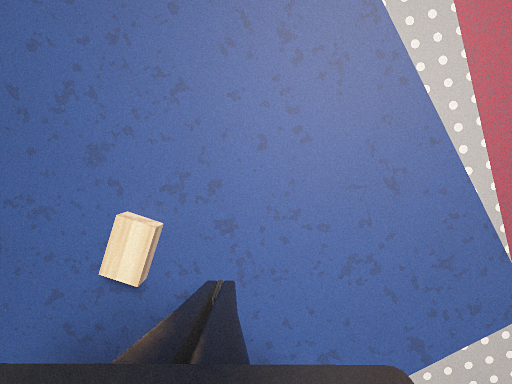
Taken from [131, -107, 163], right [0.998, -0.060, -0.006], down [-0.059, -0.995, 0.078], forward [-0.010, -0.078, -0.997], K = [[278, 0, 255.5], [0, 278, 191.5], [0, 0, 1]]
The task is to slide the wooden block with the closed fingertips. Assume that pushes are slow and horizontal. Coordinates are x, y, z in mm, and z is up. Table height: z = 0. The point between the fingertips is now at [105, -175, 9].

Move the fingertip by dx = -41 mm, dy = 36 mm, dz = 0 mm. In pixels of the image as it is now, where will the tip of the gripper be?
[145, 234]

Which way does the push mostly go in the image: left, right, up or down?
left

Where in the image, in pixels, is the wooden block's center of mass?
[132, 248]

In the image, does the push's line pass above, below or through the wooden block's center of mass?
Above it

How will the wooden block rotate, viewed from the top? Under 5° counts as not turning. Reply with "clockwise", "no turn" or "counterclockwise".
counterclockwise
